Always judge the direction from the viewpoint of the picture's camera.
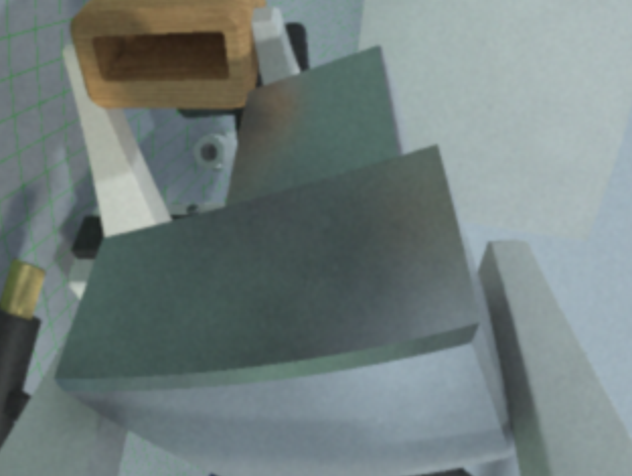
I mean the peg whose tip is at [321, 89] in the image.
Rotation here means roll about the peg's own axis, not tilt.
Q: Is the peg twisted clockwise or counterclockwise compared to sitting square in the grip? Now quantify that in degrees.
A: Counterclockwise, 21.8 degrees
